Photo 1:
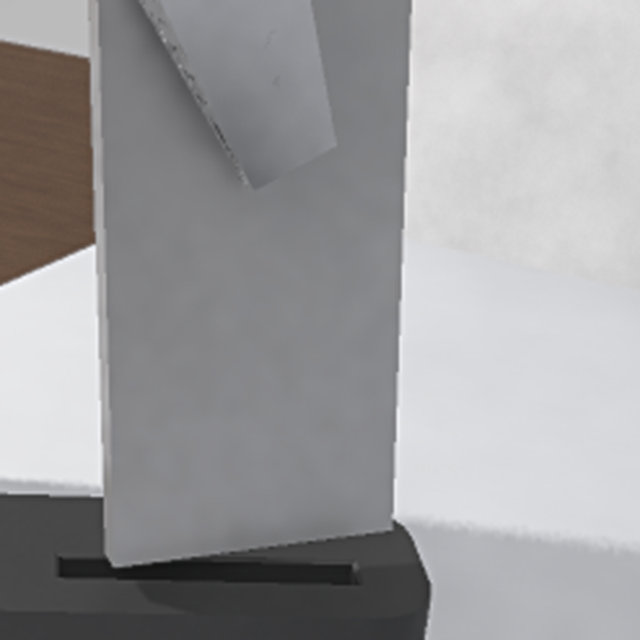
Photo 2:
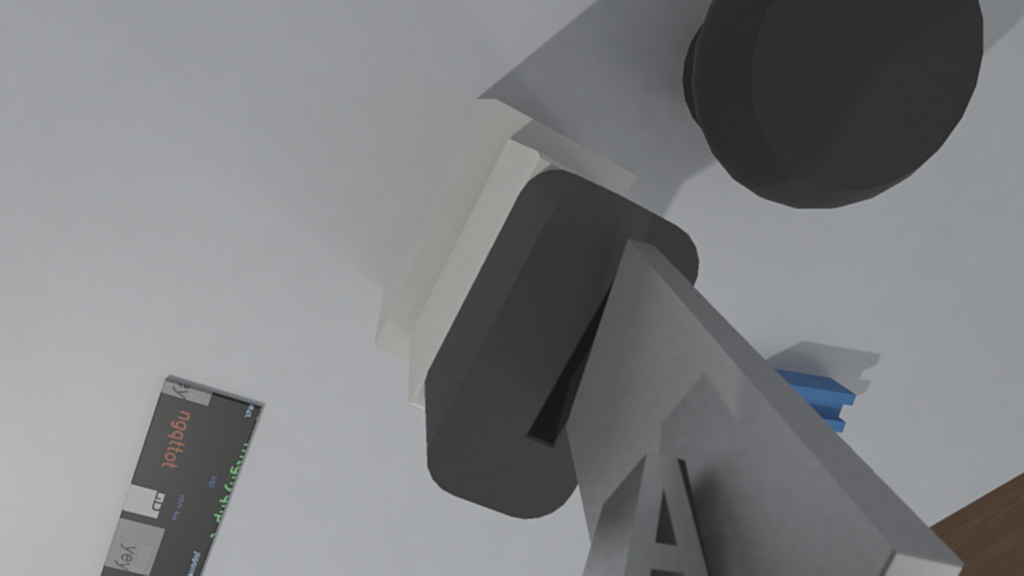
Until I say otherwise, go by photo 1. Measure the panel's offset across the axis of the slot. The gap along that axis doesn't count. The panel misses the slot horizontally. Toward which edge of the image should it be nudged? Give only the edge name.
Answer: left
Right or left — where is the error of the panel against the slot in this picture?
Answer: Right
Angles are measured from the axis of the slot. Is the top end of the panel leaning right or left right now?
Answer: Left
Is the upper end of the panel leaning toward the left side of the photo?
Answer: Yes
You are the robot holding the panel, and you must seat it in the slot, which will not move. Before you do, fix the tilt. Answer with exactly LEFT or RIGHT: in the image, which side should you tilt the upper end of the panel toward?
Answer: RIGHT
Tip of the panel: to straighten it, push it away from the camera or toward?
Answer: Away
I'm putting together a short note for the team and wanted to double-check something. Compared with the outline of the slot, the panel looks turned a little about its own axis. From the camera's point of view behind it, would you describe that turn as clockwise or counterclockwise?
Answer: Counterclockwise
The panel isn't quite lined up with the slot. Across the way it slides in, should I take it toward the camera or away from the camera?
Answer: toward
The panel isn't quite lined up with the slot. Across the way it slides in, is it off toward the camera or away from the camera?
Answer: away
